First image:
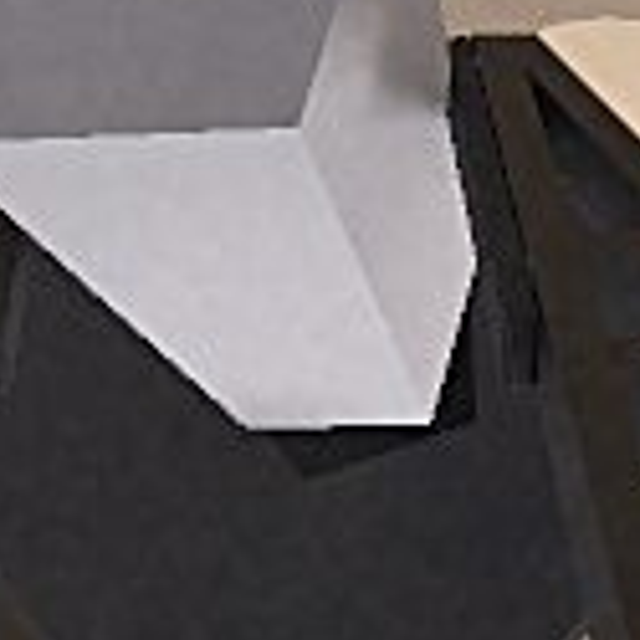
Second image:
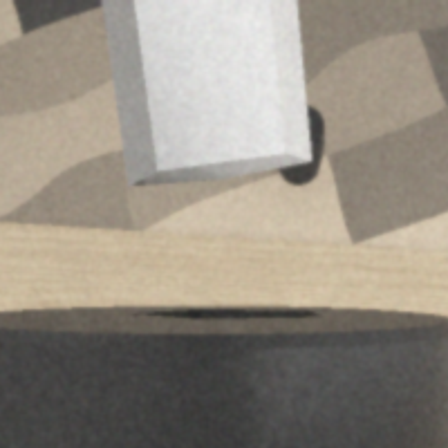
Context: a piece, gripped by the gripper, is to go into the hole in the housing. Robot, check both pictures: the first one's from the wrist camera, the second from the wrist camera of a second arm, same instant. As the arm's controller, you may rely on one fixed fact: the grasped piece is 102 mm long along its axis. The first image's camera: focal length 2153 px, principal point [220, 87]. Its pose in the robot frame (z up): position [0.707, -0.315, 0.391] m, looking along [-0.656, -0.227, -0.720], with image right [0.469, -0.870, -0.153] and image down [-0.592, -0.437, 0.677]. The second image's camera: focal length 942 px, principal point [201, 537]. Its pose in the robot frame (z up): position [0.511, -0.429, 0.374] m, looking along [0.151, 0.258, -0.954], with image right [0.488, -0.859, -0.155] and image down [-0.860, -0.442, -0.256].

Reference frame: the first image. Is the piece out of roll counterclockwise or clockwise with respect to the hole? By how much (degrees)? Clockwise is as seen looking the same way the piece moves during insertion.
clockwise, 18 deg

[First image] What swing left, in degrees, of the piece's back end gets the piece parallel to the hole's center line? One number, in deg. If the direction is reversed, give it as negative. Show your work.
Tip at [335, 301]
50 mm back along its center line: [263, 169]
If it were straight, that would be at [360, 170]
The difference has a component of 96.6 px left
At about 14.91 px/mm, that's 96.6 / 14.91 = 6.5 mm
Its back end leans asin(6.5 / 50) = 7° that way, so its tip points right
So: -7
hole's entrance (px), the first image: [348, 332]
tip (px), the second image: [219, 170]
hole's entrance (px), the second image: [232, 313]
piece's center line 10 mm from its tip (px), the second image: [210, 91]
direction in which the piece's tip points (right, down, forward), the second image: [0.13, 0.95, 0.27]
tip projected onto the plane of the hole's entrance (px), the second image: [219, 313]
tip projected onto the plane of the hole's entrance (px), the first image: [328, 335]
